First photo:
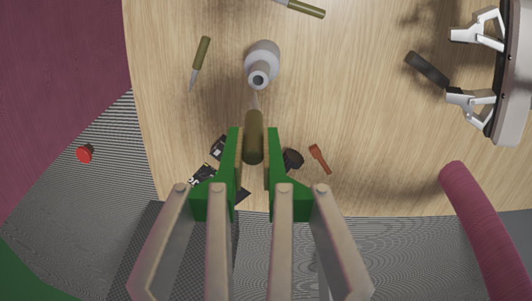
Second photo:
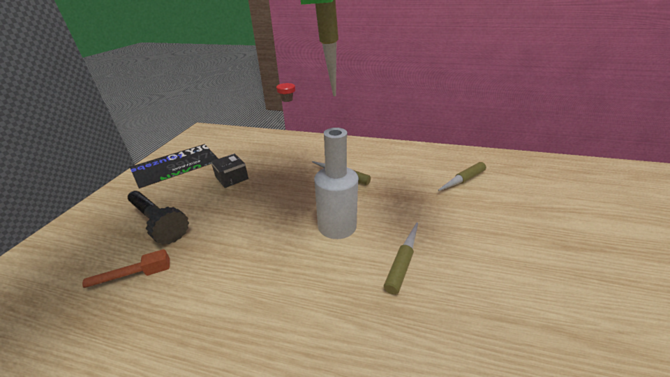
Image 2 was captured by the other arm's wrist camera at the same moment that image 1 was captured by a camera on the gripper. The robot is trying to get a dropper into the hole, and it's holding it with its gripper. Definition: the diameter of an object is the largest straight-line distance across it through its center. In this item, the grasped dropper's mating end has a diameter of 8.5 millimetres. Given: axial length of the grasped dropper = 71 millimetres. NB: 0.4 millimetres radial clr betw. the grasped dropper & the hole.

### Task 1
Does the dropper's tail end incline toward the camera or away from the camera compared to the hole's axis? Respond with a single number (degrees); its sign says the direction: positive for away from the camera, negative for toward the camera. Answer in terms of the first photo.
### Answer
2
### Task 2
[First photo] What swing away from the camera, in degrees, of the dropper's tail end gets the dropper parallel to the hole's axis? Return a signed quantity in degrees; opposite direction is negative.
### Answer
-2
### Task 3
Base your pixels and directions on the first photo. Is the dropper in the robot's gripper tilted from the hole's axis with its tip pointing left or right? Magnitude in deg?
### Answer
left, 5°
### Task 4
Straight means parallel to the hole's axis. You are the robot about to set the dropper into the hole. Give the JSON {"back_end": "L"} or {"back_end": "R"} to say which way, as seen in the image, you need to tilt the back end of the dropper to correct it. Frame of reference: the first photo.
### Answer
{"back_end": "L"}
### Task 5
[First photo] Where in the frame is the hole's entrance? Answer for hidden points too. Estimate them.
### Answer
(258, 80)
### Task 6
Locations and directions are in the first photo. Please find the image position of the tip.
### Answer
(255, 92)
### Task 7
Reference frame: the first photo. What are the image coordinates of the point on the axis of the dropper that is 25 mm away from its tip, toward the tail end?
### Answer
(254, 110)
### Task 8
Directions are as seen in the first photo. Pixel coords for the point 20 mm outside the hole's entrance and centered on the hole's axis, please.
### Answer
(255, 89)
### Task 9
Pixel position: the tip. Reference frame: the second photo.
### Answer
(334, 95)
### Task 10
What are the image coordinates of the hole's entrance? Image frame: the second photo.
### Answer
(335, 132)
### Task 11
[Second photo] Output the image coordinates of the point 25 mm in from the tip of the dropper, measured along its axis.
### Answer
(330, 54)
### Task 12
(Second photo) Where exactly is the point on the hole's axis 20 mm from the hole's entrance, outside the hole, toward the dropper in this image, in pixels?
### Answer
(334, 104)
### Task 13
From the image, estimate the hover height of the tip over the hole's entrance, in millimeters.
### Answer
25.6 mm
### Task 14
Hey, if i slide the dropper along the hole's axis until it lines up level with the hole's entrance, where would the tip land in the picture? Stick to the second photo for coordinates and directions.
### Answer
(335, 132)
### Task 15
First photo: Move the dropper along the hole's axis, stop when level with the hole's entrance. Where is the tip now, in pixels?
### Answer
(258, 80)
